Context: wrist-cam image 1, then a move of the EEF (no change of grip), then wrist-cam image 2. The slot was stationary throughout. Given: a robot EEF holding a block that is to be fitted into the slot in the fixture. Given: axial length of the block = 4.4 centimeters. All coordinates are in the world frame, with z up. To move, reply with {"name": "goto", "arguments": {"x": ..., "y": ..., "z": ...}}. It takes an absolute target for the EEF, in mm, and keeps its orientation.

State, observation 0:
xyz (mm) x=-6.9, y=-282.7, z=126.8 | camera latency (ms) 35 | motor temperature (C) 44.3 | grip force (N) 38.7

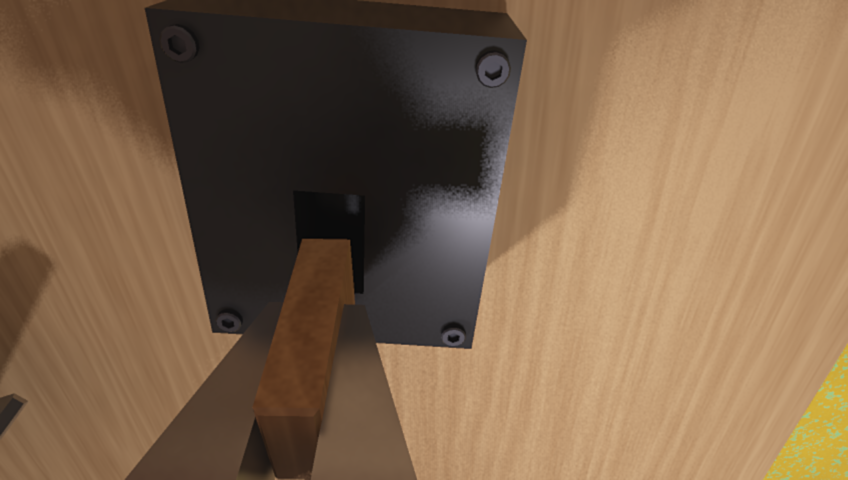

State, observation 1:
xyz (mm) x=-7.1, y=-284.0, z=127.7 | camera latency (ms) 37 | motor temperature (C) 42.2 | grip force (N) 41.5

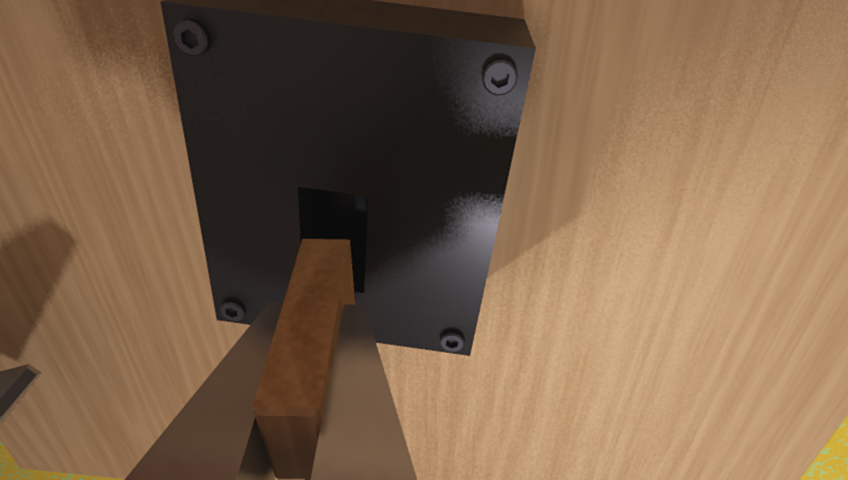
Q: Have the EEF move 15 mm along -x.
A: {"name": "goto", "arguments": {"x": -22.1, "y": -284.0, "z": 127.7}}

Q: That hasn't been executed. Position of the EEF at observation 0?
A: x=-6.9, y=-282.7, z=126.8

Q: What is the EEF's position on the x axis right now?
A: -7.1 mm

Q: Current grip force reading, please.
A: 41.5 N
